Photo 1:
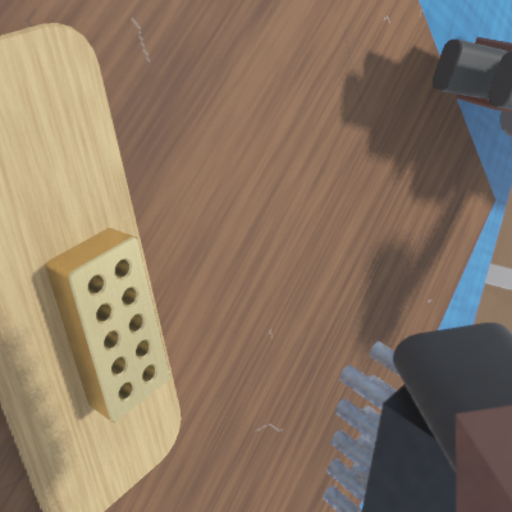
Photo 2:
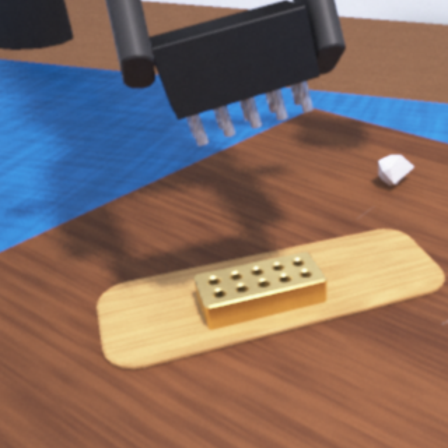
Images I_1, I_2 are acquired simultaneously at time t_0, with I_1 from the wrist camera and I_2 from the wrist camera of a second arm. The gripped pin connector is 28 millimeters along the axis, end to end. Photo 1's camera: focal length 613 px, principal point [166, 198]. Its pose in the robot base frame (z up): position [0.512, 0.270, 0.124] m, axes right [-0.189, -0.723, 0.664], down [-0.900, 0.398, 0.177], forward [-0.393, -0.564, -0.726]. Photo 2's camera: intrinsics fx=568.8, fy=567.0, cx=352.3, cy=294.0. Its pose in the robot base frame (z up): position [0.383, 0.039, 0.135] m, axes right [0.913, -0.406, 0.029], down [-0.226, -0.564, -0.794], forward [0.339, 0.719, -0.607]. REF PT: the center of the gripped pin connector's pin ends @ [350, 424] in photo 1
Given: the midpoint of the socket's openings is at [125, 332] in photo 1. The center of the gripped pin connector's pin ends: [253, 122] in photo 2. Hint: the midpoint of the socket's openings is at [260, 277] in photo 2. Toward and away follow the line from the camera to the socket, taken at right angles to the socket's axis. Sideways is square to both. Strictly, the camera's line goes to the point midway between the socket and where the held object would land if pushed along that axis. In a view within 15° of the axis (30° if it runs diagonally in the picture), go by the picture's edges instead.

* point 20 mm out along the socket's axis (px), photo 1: [180, 362]
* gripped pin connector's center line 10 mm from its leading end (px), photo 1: [399, 461]
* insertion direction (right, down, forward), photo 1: [-0.66, -0.18, 0.73]
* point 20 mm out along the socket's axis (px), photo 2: [256, 229]
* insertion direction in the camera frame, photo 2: [-0.03, 0.79, 0.61]
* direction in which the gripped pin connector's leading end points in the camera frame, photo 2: [0.18, 0.78, 0.60]
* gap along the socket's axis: 60 mm
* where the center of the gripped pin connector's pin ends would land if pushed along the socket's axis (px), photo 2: [266, 285]
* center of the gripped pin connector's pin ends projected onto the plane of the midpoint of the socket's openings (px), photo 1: [141, 319]
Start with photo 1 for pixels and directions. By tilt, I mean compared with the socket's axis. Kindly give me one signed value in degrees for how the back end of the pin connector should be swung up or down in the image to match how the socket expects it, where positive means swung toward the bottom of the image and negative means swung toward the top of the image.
-10°
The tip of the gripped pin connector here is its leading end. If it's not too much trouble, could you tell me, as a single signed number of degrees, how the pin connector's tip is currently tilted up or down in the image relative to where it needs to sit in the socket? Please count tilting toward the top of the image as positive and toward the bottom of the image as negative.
+10°
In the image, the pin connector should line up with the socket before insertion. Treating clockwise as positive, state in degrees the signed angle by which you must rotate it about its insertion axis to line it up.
-2°
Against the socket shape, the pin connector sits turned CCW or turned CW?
CW
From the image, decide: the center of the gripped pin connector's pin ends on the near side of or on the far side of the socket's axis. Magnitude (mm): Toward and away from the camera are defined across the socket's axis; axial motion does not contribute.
3 mm to the far side
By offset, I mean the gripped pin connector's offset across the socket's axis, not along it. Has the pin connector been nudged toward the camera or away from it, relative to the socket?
Away from it
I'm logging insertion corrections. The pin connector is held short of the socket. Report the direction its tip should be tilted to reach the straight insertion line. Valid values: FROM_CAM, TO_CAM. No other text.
FROM_CAM
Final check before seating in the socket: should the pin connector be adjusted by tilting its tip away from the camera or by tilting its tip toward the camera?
It should be adjusted by tilting its tip 6° away from the camera.
